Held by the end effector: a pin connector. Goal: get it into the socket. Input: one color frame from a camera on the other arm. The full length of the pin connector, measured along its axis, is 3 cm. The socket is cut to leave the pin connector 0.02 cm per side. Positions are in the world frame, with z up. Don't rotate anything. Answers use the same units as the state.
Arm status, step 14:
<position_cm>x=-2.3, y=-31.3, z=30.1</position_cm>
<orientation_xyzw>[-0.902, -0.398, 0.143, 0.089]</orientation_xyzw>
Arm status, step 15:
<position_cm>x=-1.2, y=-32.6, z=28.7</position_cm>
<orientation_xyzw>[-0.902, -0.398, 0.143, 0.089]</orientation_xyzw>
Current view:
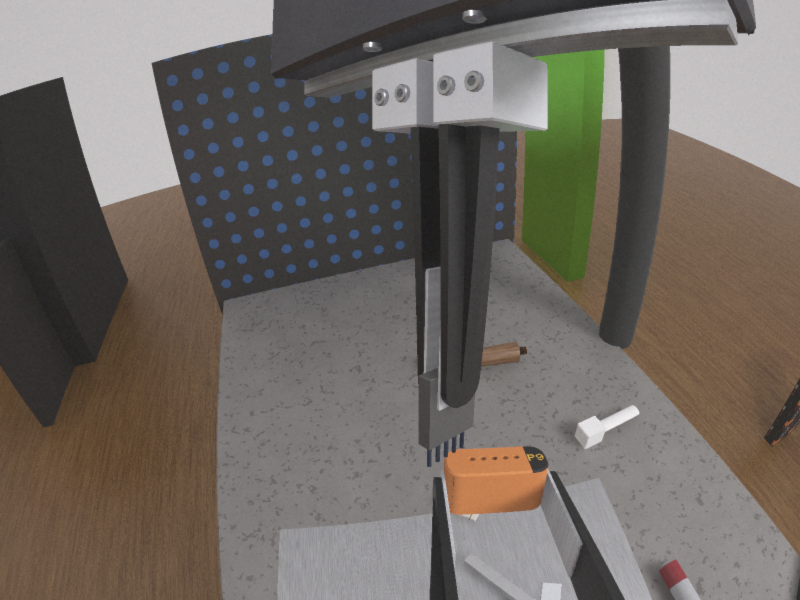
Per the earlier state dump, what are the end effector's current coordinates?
x=-1.2, y=-32.6, z=28.7

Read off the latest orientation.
[-0.902, -0.398, 0.143, 0.089]

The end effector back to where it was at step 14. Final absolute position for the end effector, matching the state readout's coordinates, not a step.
x=-2.3, y=-31.3, z=30.1
